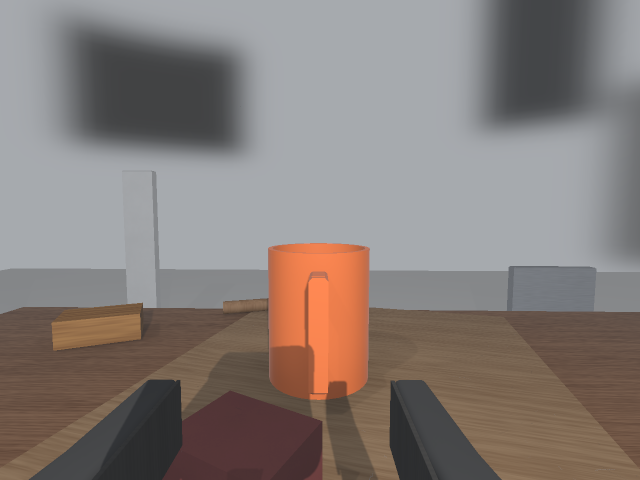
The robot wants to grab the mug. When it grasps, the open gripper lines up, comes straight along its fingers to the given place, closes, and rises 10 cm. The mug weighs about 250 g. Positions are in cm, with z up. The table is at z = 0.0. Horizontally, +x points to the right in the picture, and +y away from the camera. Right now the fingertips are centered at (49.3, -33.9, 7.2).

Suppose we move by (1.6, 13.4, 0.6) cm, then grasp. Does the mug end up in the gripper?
Yes.

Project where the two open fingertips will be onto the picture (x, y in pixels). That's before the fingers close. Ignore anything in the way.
(283, 291) and (374, 291)

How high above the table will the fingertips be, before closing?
7.7 cm
